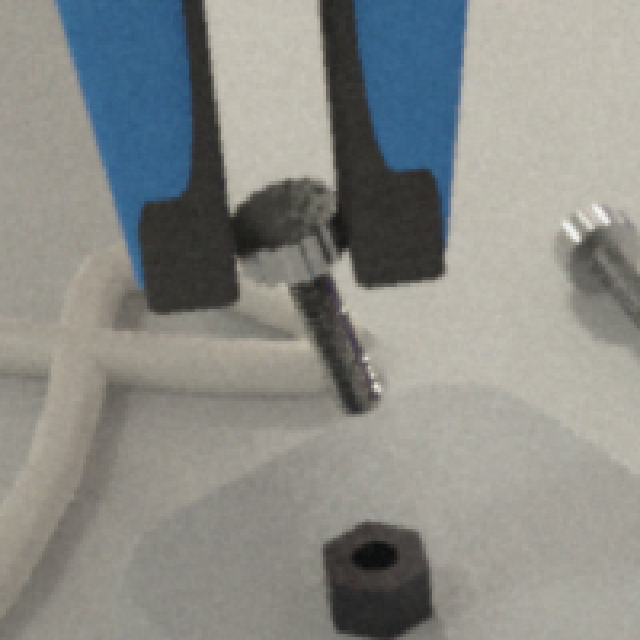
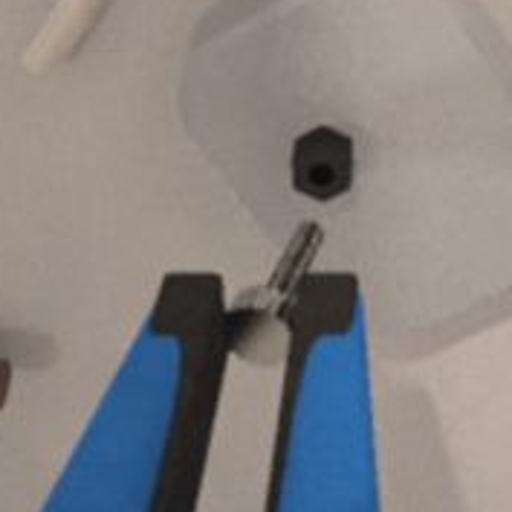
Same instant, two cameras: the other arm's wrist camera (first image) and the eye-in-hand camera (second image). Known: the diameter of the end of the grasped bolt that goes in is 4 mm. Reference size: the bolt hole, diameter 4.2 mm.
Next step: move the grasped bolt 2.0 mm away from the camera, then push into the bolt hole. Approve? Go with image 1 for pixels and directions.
No. That move goes the wrong way. Tilt the grasped bolt's back end 13.5 degrees right, pivoting on its leading end. Shift the grasped bolt 2.0 mm towards the camera. Then guide it straight in.
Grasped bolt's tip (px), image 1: (360, 403)
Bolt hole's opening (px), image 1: (375, 556)
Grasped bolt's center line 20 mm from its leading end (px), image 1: (286, 225)
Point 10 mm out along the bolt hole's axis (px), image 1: (367, 470)
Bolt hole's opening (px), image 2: (321, 175)
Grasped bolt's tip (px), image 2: (312, 230)
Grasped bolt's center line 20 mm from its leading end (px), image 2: (260, 330)
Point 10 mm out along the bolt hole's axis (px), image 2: (315, 215)
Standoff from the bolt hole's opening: 15.9 mm
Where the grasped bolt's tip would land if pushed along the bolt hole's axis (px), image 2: (321, 163)
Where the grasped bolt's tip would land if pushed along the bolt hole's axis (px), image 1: (373, 541)
